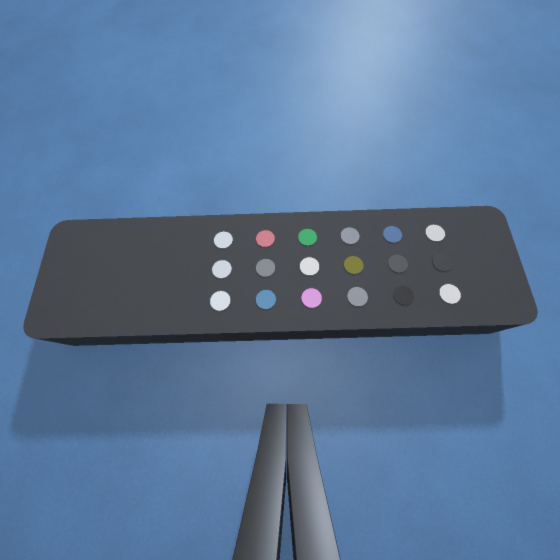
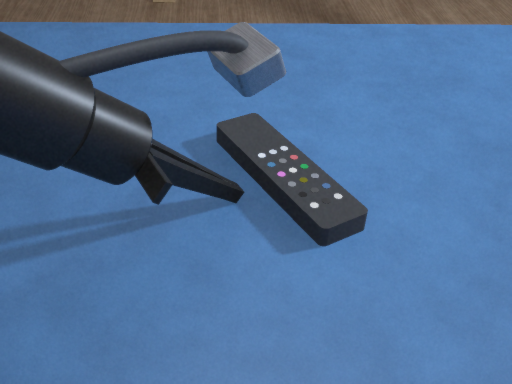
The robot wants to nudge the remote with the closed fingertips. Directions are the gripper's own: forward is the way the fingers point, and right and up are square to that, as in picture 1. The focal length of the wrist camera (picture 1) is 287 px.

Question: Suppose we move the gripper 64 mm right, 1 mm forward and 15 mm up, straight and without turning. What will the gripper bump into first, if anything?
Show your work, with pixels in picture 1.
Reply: Path of the gripper's tip: (286, 415) to (487, 384)
Height above the table: 5 mm to 16 mm
Nothing is in the way.
Answer: Nothing
